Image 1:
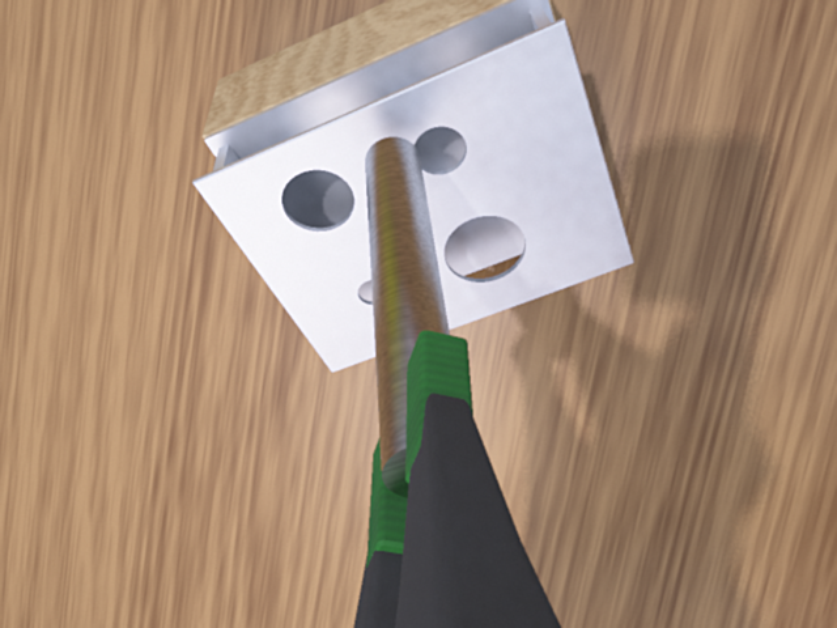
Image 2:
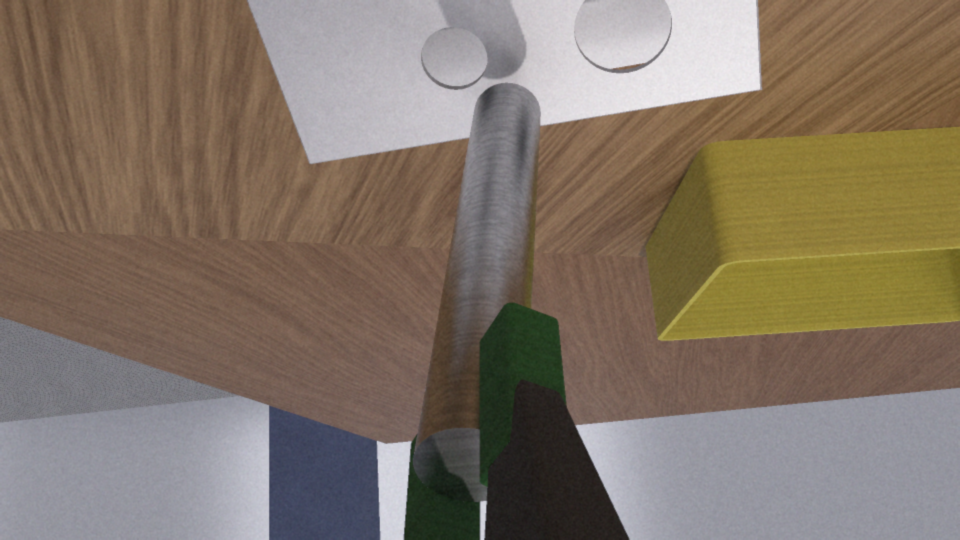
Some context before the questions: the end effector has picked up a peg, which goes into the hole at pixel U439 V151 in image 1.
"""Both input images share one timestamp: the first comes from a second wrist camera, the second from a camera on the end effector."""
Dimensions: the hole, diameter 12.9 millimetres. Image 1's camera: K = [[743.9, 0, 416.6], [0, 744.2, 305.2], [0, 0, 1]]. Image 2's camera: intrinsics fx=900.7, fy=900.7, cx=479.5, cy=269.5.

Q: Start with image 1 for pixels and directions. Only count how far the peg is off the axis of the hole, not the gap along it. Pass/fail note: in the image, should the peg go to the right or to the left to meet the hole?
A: To the right
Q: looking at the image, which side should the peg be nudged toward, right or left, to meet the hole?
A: right
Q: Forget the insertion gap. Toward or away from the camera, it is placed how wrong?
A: Too much toward the camera
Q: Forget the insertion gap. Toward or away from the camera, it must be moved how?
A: Away from the camera
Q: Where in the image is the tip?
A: (392, 161)
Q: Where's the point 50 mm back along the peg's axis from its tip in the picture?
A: (408, 307)
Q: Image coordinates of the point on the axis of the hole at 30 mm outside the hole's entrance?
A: (454, 222)
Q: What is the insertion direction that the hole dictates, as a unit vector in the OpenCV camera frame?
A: [-0.08, -0.65, 0.76]
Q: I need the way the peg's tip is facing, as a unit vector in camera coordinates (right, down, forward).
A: [-0.08, -0.65, 0.76]
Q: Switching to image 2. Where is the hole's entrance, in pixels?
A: (454, 59)
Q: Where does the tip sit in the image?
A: (507, 113)
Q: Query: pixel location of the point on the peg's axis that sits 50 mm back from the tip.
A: (489, 277)
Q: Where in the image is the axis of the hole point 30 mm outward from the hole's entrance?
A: (436, 134)
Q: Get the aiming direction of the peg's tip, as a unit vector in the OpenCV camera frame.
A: [0.08, -0.60, 0.79]
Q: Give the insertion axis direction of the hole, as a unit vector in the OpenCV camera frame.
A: [0.07, -0.60, 0.79]
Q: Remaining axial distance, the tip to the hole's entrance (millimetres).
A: 11 mm
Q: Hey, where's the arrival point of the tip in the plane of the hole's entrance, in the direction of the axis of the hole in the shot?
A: (510, 88)
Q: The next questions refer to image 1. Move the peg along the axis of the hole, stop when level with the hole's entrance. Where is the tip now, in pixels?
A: (390, 139)
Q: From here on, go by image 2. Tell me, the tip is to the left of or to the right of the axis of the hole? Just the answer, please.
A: right
